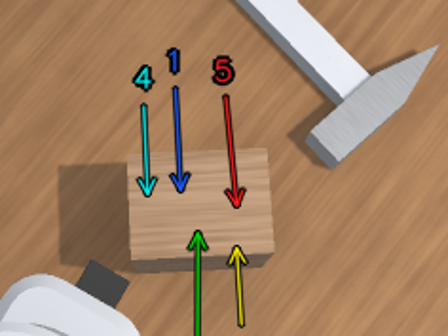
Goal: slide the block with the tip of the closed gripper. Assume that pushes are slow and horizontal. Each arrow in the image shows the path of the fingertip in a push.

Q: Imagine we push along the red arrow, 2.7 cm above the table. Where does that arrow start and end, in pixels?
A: From (225, 96) to (236, 205)

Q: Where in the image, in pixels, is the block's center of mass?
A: (198, 214)

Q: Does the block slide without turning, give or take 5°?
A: No
